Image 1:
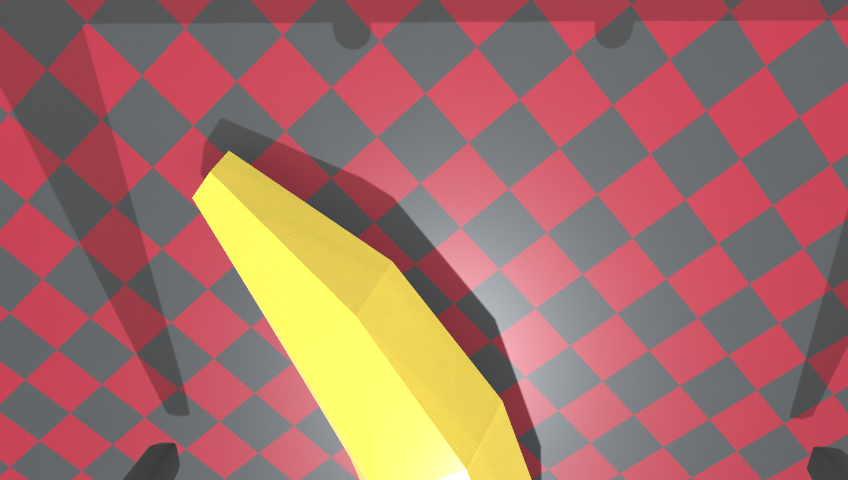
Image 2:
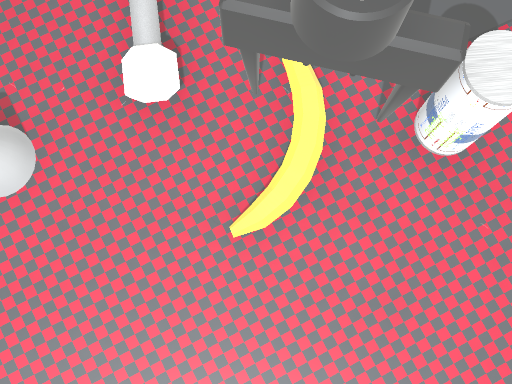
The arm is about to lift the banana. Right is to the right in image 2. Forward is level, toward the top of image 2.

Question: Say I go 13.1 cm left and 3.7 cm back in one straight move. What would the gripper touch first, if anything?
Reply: The banana
